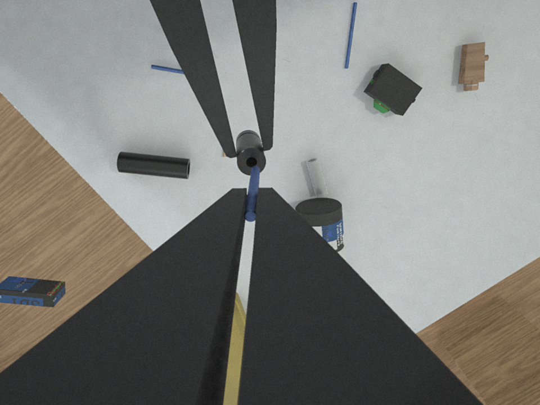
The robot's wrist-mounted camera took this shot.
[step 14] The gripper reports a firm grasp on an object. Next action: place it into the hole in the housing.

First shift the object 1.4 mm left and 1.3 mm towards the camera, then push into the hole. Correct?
No. Tilt the object's rear end 3.8° right and 7.9° away from the camera, pivoting on its leading end. Then make that move, and push it straight in.
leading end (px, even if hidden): (255, 169)
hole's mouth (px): (251, 162)
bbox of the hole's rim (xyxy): [246, 157, 257, 167]
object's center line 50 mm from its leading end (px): (252, 199)
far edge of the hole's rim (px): (252, 167)
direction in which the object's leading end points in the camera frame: [-0.02, -0.31, 0.95]
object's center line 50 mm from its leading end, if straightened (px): (263, 215)
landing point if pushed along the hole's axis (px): (254, 164)
